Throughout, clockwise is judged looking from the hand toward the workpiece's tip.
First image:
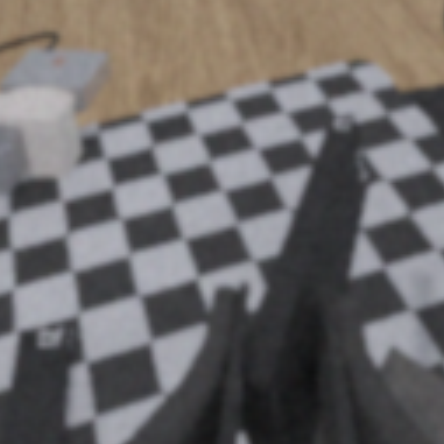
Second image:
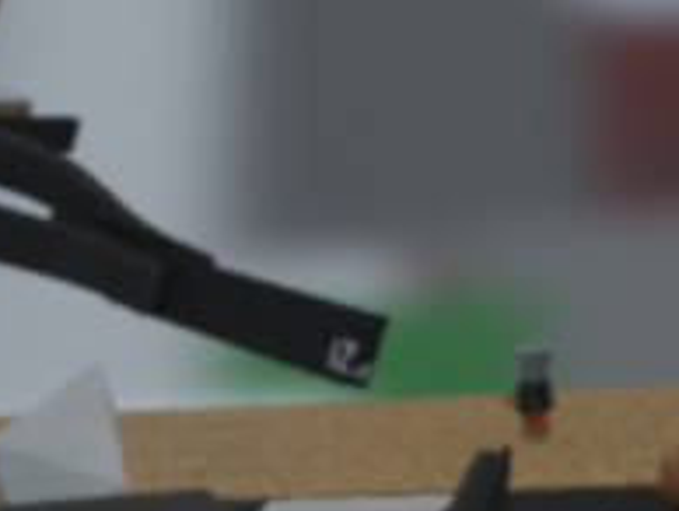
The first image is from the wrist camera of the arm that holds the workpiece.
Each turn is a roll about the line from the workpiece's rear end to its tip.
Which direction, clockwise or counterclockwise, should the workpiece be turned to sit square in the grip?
Clockwise
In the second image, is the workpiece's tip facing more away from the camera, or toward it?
Toward
